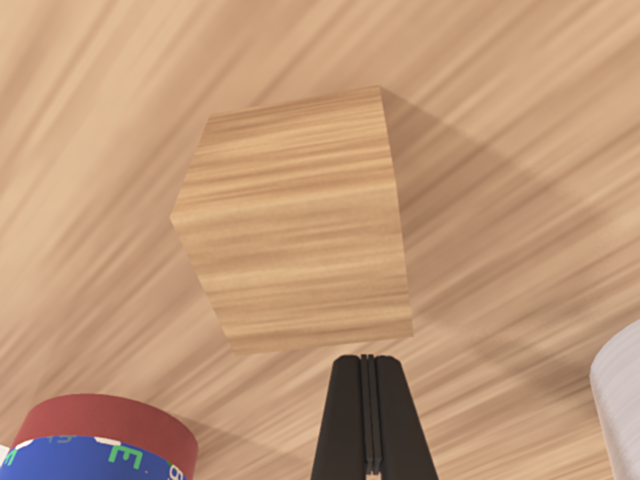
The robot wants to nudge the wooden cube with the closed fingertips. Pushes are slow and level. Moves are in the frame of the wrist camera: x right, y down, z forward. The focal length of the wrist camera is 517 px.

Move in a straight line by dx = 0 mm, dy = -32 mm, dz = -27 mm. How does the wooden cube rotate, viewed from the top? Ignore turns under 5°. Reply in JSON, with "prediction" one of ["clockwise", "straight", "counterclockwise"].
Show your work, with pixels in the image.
The push goes from (366, 361) to (381, 217).
In the image, it goes mostly up.
The center of mass is at (307, 220). Projected to the push's height, it's at (305, 243).
The push's line passes right of the center of mass.
Pushing up, right of the center of mass, turns it counterclockwise.
Answer: {"prediction": "counterclockwise"}

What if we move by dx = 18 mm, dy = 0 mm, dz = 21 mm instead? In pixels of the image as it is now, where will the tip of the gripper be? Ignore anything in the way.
(425, 343)

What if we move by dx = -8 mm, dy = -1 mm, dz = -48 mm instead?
(339, 436)

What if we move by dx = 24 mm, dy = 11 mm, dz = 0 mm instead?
(472, 409)

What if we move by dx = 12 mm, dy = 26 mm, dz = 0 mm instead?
(418, 477)

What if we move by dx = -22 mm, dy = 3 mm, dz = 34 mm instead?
(282, 344)

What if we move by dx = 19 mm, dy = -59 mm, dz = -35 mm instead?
(501, 48)
